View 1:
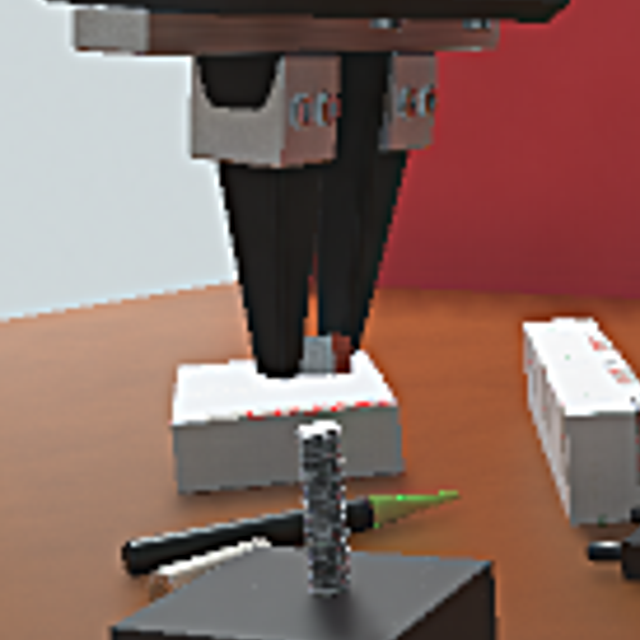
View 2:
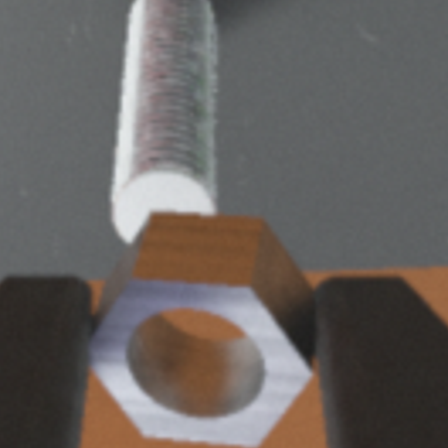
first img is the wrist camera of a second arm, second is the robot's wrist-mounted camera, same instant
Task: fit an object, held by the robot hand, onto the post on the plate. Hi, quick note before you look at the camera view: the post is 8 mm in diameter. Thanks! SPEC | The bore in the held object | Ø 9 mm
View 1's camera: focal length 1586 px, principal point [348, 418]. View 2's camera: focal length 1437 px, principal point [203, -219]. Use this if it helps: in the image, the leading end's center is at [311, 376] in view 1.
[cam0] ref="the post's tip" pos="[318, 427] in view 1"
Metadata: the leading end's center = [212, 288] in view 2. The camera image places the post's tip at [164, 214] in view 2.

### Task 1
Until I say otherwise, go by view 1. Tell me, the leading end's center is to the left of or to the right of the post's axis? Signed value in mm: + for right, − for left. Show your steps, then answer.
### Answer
Leading end at [311, 376], post at [318, 427]
Gap along the axis ≈ 10.1 mm
Pushed straight on, it lands at [315, 432]
Its miss has a component of 2.9 px left
Scale that way ≈ 5.61 px/mm
Offset = 2.9 / 5.61 = 0.5 mm
Final answer: -0.5
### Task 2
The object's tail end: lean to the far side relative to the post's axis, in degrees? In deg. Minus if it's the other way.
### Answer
10
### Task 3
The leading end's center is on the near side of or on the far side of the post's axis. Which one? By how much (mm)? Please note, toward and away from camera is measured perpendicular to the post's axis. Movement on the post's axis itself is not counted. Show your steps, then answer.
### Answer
View 1: leading end at [311, 376], post at [318, 427]
View 2: leading end at [212, 288], post at [164, 214]
Let g be the gap along the axis, d the offset away from view 1's camera, and s the offset to the right in view 1
s ≈ -0.5 mm
In view 1 it looks 9.1 mm out along the axis: 0.98 g + 0.2 d = 9.1
In view 2 it looks 3.4 mm across the axis (right is positive): -0.84 d - 0.54 s = 3.4
Solving: g = 10.0 mm, d = -3.7 mm
Final answer: near side, 3.7 mm
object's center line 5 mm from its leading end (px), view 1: [309, 347]
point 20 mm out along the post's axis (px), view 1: [309, 317]
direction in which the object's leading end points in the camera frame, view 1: [0.05, 1.00, 0.02]
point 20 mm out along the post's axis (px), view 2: [156, 415]
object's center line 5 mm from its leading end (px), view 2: [200, 343]
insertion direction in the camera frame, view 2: [0.00, -0.33, 0.95]
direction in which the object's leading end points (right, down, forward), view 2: [0.16, -0.38, 0.91]
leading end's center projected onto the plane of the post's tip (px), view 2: [211, 197]
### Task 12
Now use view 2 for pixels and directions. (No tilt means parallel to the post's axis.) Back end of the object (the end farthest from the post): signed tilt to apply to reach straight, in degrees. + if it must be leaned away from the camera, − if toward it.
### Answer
-4°
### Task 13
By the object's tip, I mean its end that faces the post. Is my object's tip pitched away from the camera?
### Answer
No.
